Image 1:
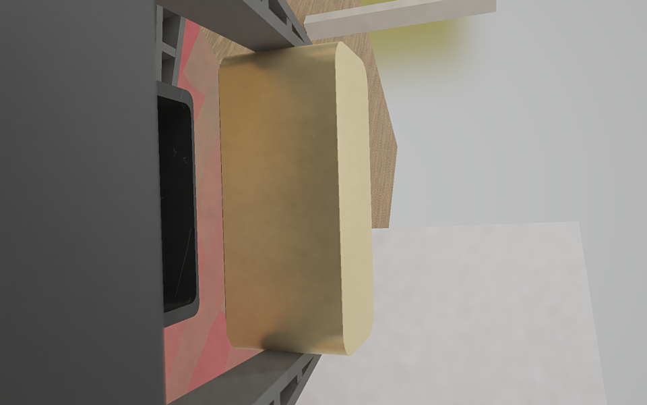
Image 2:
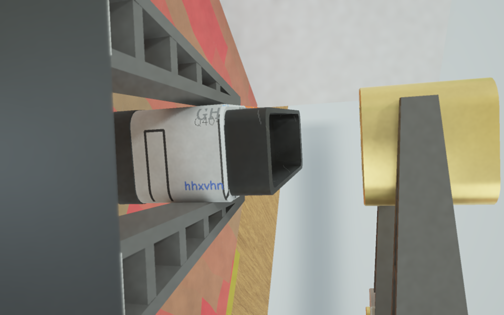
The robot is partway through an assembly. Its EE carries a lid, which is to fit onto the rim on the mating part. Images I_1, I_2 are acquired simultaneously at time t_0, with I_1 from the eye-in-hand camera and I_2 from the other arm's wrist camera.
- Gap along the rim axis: 19.7 mm
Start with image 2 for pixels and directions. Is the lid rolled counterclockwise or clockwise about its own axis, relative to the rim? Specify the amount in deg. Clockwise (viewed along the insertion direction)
0.0 degrees
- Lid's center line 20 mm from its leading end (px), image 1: x=335, y=199
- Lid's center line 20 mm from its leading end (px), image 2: x=441, y=136
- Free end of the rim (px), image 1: x=173, y=203
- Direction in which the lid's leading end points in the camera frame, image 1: [-0.95, 0.03, 0.32]
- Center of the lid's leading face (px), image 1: x=249, y=201
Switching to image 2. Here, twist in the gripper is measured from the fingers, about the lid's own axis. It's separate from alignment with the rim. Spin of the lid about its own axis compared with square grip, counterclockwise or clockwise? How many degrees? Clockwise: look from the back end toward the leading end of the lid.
0.0 degrees
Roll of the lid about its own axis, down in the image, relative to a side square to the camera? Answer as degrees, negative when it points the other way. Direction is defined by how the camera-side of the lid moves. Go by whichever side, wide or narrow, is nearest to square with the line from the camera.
+3.2
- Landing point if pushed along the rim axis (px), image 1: x=173, y=203
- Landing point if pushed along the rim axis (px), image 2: x=288, y=144
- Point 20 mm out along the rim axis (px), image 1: x=250, y=201
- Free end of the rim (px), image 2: x=288, y=144
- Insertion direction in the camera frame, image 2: [-0.97, 0.04, 0.25]
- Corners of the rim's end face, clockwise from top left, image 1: x=142, y=75, x=193, y=92, x=199, y=314, x=150, y=333
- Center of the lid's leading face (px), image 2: x=360, y=140
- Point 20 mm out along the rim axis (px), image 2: x=361, y=140
